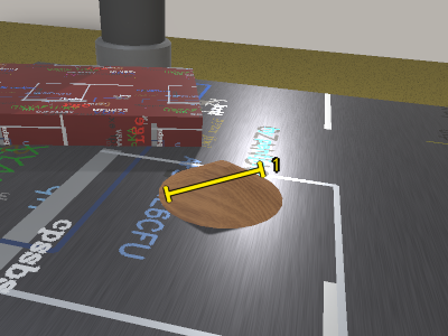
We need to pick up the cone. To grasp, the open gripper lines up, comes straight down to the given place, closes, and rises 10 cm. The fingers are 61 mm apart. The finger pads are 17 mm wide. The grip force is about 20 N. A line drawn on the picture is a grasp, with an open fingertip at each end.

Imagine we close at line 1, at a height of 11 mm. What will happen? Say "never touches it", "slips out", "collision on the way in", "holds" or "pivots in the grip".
slips out
